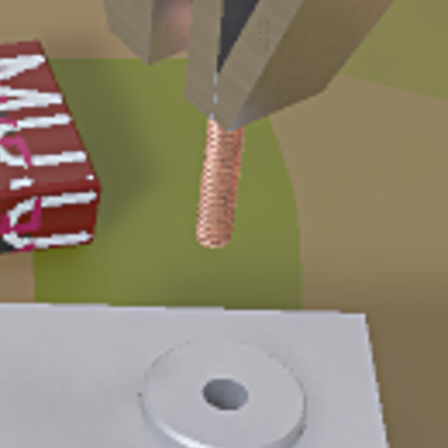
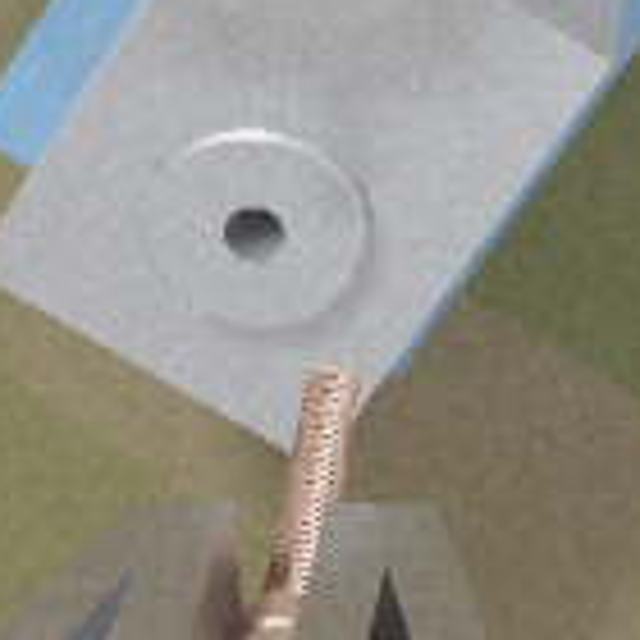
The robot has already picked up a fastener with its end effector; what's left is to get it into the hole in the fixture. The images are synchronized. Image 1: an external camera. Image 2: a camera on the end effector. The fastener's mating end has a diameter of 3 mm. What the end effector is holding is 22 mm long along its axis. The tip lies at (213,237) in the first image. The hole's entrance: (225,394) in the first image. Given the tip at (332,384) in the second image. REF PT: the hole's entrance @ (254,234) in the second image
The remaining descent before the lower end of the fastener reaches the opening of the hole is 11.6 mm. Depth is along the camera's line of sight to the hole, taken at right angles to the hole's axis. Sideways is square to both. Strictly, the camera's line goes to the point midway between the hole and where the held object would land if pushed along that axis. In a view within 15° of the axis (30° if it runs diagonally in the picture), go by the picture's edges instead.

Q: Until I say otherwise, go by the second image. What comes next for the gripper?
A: Tilt the fastener's back end 4 degrees left, pivoting on its tip. Move the fastener 7 mm left. Then guide it straight in.
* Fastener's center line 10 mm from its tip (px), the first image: (224,143)
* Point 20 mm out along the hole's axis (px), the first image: (259,221)
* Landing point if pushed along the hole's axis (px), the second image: (368,270)
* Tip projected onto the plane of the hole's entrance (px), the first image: (195,335)

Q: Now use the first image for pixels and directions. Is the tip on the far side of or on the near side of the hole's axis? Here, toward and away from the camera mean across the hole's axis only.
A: Far side

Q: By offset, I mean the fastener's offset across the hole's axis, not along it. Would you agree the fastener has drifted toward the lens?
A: No
